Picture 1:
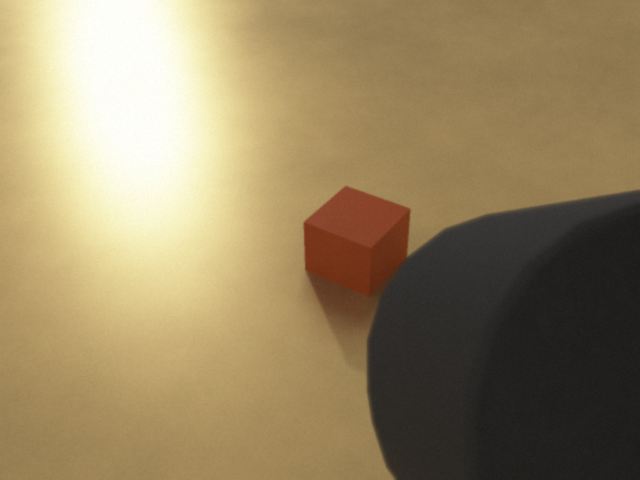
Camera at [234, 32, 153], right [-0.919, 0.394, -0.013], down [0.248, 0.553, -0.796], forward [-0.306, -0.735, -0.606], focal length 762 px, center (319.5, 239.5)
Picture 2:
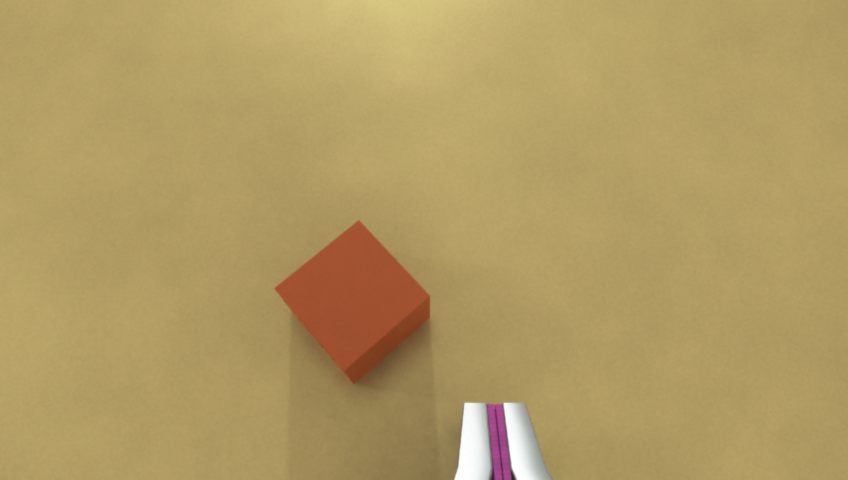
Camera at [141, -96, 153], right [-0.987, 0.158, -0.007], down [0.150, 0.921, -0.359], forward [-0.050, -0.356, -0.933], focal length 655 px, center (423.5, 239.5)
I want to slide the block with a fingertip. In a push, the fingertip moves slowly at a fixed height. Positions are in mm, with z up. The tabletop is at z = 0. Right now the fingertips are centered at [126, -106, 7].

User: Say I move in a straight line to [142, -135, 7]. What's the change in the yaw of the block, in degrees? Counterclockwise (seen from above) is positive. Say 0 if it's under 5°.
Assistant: 22
